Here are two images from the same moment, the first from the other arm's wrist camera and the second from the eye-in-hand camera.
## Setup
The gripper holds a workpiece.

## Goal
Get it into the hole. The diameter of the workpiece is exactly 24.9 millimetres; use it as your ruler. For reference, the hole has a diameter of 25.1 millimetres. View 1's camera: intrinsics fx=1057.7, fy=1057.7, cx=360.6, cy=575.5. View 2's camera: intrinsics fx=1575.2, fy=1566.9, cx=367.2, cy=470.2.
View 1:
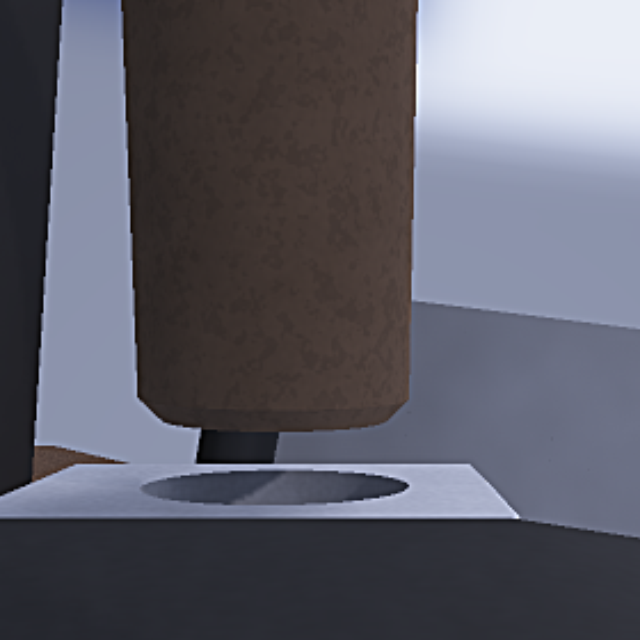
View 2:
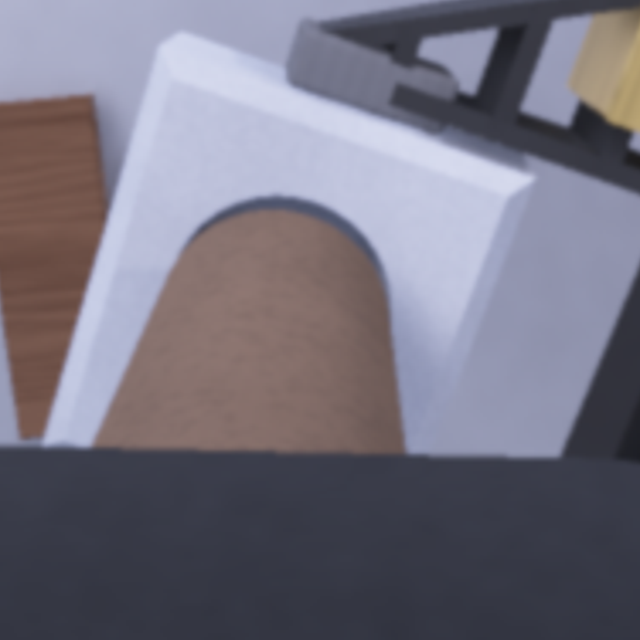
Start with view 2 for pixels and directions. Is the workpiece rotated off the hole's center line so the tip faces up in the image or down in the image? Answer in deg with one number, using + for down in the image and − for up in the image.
-0.1
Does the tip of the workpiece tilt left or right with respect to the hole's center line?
Left
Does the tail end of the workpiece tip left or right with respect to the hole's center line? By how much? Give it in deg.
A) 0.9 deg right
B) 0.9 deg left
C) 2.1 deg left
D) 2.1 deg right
D
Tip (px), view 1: [275, 418]
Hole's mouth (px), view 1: [275, 485]
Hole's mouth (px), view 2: [279, 306]
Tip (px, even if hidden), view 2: [274, 320]
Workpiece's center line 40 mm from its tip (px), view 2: [256, 440]
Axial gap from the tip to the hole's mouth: 6.2 mm
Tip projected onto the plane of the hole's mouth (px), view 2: [278, 306]
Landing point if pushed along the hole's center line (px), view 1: [276, 485]
